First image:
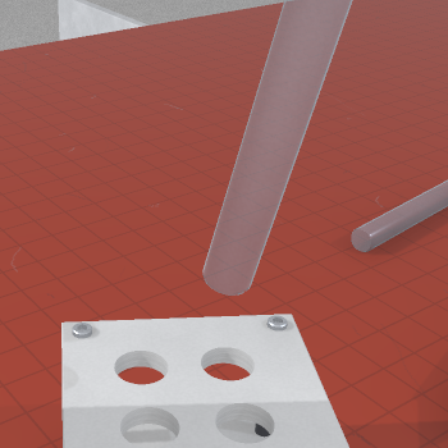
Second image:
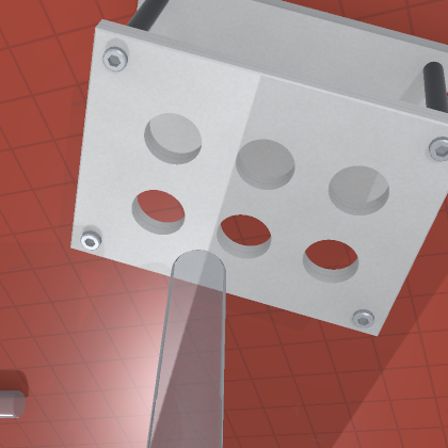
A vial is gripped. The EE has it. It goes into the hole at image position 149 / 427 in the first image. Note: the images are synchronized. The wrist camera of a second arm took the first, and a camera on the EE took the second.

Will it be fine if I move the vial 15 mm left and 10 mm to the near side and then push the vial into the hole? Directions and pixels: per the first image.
Not yet. Swing the vial's tail end 10° left and 6° to the far side, pivoting on its tip. Then make that move, and push it straight in.
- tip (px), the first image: (225, 280)
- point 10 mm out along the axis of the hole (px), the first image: (150, 393)
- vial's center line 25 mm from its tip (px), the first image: (258, 183)
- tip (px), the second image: (198, 270)
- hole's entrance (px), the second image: (243, 237)
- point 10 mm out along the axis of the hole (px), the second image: (237, 263)
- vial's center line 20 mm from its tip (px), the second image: (193, 335)
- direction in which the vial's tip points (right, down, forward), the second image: [0.03, -0.46, 0.89]
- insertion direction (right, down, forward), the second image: [0.20, -0.56, 0.81]
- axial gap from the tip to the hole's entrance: 34 mm
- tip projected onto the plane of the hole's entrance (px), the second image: (229, 176)
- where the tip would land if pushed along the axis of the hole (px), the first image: (215, 402)

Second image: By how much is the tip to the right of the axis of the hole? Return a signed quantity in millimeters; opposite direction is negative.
-7
